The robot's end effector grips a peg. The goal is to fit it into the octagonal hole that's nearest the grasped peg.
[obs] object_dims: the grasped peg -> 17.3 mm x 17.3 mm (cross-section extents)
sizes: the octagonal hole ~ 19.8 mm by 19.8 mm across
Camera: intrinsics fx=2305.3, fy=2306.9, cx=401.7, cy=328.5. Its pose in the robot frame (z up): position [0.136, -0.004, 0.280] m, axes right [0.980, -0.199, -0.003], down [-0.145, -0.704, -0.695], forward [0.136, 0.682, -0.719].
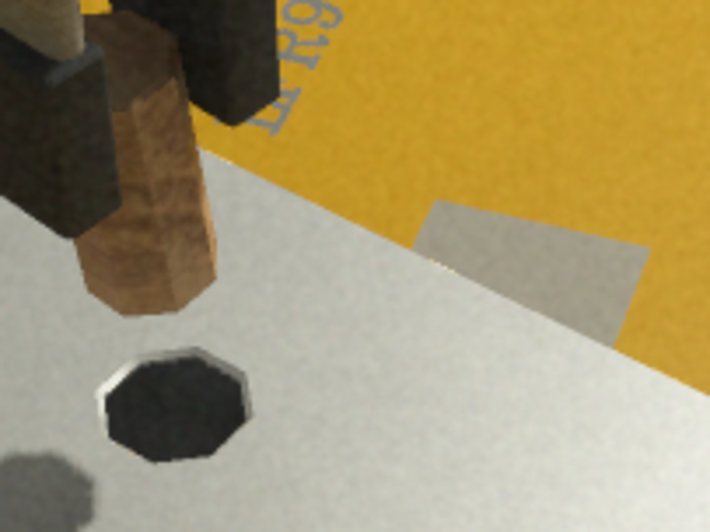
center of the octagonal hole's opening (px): [174, 404]
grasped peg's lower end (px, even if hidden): [152, 268]
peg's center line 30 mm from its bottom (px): [116, 111]
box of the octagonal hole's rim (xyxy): [104, 352, 245, 458]
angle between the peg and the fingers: 6°
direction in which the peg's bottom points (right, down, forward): [0.07, 0.63, 0.78]
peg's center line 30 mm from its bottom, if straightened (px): [133, 96]
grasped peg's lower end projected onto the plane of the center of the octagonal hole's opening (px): [169, 413]
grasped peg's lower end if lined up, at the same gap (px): [158, 259]

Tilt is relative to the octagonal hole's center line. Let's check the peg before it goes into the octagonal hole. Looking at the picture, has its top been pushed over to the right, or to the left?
Left

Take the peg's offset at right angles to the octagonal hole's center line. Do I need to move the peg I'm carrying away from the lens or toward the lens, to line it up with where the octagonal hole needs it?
I need to move it away from the lens.

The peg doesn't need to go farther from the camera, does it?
Yes, it does.

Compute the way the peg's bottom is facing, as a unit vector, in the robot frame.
[0.08, 0.07, -0.99]

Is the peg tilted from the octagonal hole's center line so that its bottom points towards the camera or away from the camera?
away

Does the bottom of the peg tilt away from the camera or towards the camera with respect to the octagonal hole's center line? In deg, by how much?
away, 4°

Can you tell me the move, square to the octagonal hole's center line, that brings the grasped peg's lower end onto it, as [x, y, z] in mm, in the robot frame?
[1.0, 1.6, 0.0]

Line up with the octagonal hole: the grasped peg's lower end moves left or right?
right

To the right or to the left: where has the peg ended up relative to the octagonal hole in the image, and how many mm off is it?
To the left, 0.9 mm
